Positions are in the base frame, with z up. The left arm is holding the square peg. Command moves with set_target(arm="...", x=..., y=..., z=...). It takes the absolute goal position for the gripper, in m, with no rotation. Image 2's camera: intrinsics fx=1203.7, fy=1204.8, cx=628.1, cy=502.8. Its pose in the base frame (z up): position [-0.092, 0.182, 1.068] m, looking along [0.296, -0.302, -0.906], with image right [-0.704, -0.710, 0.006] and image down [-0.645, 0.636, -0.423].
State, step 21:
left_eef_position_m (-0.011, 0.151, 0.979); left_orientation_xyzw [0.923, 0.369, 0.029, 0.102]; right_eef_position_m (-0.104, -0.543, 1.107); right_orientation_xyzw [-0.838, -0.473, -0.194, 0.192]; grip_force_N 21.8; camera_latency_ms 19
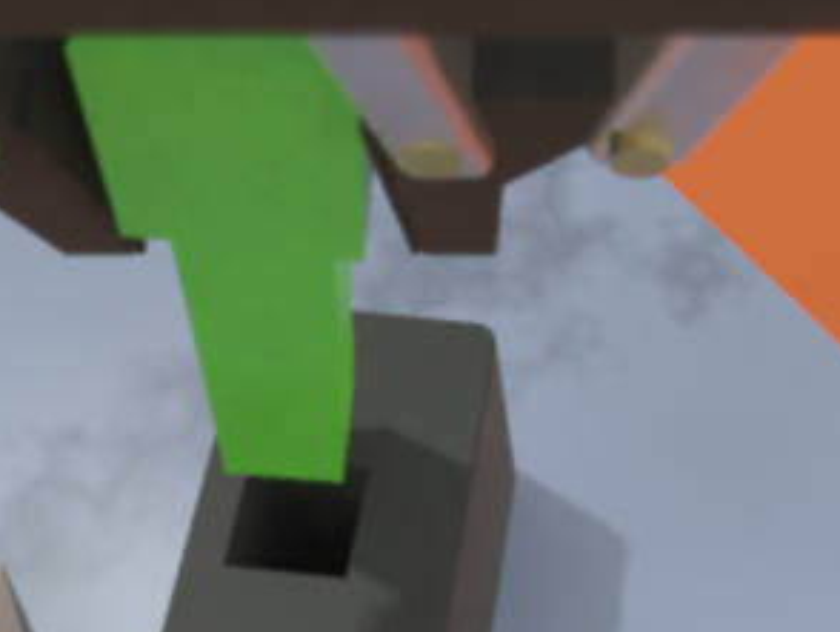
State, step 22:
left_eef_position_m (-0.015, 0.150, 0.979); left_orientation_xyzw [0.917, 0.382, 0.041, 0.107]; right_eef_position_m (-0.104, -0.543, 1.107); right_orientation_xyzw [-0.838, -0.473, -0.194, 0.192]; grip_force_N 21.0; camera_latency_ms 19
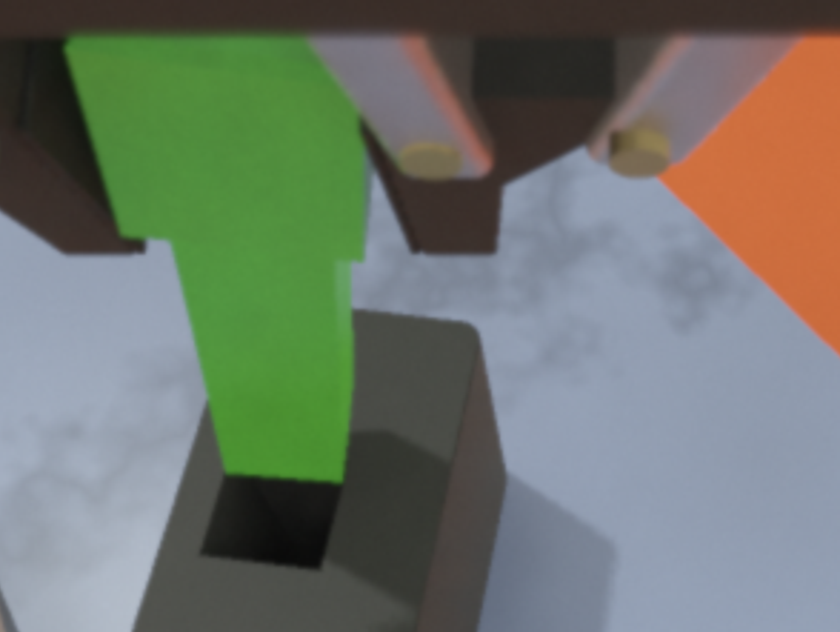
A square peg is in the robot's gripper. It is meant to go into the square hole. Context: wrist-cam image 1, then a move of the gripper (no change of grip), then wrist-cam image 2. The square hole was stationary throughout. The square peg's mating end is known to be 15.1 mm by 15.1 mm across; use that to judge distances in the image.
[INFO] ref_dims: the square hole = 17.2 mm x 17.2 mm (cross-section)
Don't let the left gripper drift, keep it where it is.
set_target(arm="left", x=-0.015, y=0.150, z=0.979)
